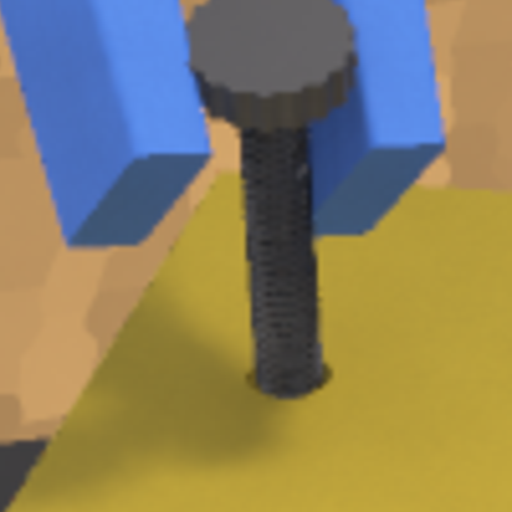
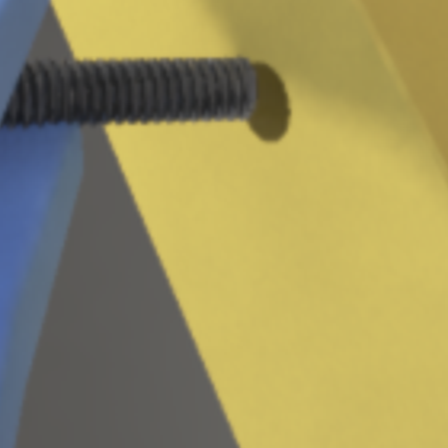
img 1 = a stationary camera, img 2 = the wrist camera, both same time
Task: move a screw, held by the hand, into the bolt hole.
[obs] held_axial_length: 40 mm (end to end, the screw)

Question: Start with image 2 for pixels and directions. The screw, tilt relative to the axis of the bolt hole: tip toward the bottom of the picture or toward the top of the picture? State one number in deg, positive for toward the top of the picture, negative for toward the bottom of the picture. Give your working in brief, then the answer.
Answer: Tip at [245, 88]
20 mm back along its center line: [32, 93]
If it were straight, that would be at [54, 142]
The difference has a component of 54.3 px toward the top of the picture
At about 12.03 px/mm, that's 54.3 / 12.03 = 4.5 mm
Its back end leans asin(4.5 / 20) = 13° that way, so its tip points toward the bottom of the picture
=> -13
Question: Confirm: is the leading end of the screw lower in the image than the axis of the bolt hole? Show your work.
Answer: Tip at [245, 88], bolt hole at [264, 102]
Gap along the axis ≈ 0.9 mm
Pushed straight in, it lands at [252, 86]
Its miss has a component of 18.3 px toward the top of the picture
Scale that way ≈ 11.05 px/mm
Offset = 18.3 / 11.05 = 1.7 mm
=> No
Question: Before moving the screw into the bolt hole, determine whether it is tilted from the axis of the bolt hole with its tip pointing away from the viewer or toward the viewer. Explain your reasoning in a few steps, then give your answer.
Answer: If it were straight, the screw would be seen about 54° from end-on
It's seen about 65° from end-on
Its back end leans 65 - 54 = 11° away from the viewer, so its tip points toward the viewer
=> Toward
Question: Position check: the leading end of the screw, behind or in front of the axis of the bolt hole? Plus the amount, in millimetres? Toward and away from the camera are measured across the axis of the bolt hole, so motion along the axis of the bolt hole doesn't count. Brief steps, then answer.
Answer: Image 2: tip at [245, 88], bolt hole at [264, 102]
Image 1: tip at [289, 377], bolt hole at [289, 375]
Let g be the gap along the axis, d the offset away from image 2's camera, and s the offset downward in image 2
s ≈ -1.7 mm
In image 2 it looks 1.4 mm out along the axis: 0.81 g + 0.59 d = 1.4
In image 1 it looks -0.2 mm out along the axis: 0.87 g - 0.28 d + 0.4 s = -0.2
Solving: g = 0.9 mm, d = 1.1 mm
=> Behind, 1.1 mm
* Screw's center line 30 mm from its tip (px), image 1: [273, 126]
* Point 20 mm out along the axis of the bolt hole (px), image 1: [274, 173]
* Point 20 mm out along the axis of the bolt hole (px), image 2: [75, 158]
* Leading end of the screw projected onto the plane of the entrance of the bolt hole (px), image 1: [289, 386]
